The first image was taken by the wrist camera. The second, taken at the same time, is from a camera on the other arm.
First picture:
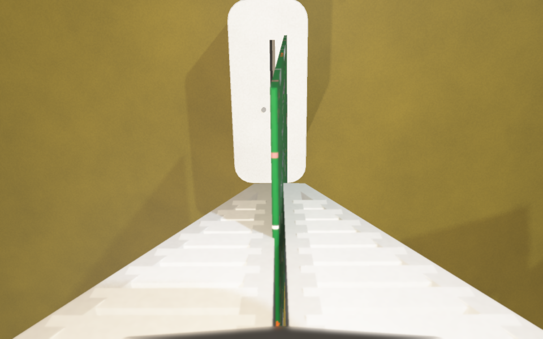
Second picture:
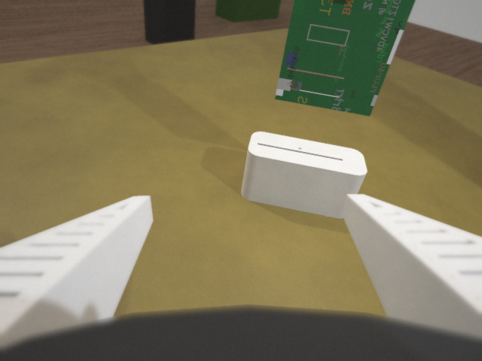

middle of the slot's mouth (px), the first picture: [273, 109]
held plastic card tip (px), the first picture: [285, 120]
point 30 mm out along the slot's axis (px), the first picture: [270, 130]
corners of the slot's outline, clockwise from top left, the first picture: [269, 40], [274, 40], [276, 171], [271, 171]
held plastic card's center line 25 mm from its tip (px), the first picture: [284, 143]
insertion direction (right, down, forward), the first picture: [0.03, -0.35, 0.93]
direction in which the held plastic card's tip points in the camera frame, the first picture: [0.05, -0.36, 0.93]
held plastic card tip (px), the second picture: [321, 107]
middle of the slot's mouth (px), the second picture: [299, 151]
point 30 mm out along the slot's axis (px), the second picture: [311, 109]
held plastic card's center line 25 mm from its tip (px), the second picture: [334, 63]
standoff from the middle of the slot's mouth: 34.5 mm
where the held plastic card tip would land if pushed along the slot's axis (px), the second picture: [307, 157]
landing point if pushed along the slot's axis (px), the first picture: [285, 98]
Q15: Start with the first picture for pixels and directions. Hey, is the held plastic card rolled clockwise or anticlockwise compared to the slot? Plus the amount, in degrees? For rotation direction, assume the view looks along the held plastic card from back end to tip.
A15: 0 degrees
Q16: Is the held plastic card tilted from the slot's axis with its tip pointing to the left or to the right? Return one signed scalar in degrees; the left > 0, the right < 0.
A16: -1
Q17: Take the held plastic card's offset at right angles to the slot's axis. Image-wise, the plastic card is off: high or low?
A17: High
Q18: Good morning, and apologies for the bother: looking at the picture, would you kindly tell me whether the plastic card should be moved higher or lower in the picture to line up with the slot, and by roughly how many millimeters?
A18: Lower, by 4.8 mm
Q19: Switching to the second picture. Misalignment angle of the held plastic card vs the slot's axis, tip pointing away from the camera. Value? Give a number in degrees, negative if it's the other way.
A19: -1
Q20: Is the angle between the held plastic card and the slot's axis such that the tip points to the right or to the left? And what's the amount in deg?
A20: 0 degrees
